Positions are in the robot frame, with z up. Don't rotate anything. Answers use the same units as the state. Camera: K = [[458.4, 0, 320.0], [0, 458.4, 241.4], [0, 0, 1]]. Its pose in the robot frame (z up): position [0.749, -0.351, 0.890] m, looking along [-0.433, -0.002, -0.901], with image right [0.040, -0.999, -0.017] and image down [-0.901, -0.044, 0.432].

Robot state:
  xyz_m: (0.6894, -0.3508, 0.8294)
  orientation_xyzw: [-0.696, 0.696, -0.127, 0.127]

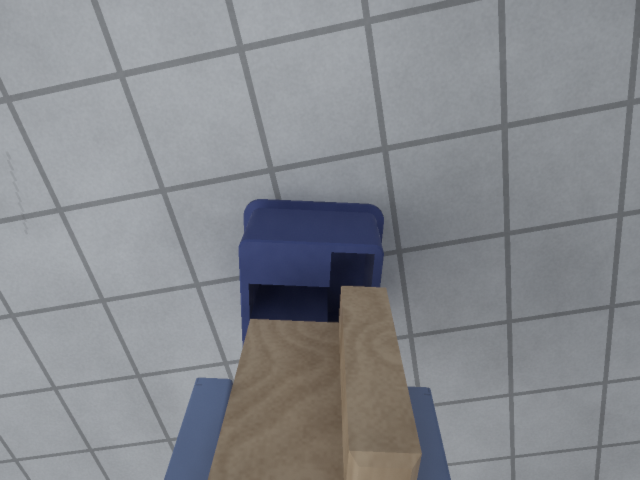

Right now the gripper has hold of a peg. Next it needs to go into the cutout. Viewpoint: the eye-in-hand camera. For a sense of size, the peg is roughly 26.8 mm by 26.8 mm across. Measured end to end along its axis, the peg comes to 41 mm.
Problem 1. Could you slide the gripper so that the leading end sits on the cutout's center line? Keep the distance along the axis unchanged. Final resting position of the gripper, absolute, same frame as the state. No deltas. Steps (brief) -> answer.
Now at (0.6894, -0.3508, 0.8294)
Move by (0.0015, 0.0017, 0.0000)
x: 0.6894 + 0.0015 = 0.6909
y: -0.3508 + 0.0017 = -0.3491
z: 0.8294 + 0.0000 = 0.8294
Answer: (0.6909, -0.3491, 0.8294)
